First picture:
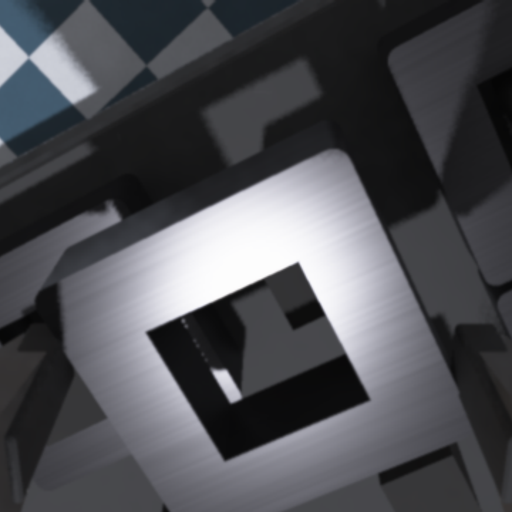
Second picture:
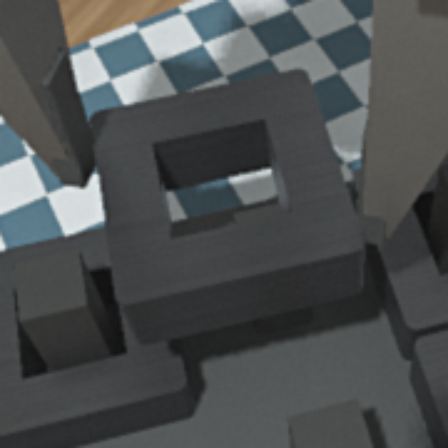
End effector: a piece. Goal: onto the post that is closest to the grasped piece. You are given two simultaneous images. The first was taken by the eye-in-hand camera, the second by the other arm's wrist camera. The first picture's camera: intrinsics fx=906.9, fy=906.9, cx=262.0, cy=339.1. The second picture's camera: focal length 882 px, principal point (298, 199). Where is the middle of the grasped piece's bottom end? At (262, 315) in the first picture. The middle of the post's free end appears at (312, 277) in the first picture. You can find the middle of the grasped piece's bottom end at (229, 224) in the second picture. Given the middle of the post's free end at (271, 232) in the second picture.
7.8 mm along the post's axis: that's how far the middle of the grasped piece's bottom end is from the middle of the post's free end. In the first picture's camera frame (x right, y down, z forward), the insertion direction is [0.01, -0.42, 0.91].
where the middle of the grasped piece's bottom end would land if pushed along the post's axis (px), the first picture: (262, 299)
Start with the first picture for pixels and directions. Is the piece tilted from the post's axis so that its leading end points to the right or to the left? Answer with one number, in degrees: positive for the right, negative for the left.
0.8
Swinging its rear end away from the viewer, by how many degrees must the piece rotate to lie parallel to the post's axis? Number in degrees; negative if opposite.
-0.4
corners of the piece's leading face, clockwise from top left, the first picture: (57, 252), (335, 113), (457, 375), (202, 482)
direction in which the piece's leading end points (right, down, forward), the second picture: [0.04, 0.56, 0.83]
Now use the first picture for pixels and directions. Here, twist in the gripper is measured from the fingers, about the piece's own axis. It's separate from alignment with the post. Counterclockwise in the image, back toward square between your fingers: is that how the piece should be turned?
No
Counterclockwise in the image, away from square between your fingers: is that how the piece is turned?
Yes
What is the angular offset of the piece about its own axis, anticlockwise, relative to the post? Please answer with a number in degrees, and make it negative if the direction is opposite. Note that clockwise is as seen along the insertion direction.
-0.9
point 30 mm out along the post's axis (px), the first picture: (319, 343)
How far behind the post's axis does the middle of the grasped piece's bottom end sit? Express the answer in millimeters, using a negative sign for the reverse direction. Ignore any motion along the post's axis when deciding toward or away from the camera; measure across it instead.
4
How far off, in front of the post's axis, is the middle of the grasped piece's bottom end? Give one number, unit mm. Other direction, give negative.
-4
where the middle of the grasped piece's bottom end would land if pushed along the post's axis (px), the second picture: (231, 240)
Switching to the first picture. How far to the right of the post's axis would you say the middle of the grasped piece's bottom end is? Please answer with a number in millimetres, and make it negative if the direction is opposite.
-10
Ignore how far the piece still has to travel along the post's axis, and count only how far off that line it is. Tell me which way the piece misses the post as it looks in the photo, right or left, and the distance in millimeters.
Left, 10 millimeters
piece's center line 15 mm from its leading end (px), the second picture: (222, 190)
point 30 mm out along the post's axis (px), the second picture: (265, 164)
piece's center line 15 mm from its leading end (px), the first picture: (260, 350)
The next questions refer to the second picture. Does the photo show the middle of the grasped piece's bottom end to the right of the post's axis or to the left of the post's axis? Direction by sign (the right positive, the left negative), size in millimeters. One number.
-11
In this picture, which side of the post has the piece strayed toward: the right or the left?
It has strayed toward the left.
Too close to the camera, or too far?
Too close.
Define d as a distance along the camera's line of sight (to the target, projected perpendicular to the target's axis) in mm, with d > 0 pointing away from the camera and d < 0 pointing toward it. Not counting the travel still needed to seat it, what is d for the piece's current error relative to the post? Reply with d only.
-1
